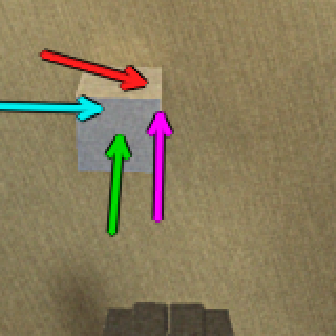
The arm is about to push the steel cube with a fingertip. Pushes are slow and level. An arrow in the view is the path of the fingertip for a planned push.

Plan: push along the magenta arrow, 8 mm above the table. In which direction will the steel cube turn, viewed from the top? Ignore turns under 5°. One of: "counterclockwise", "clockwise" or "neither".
counterclockwise
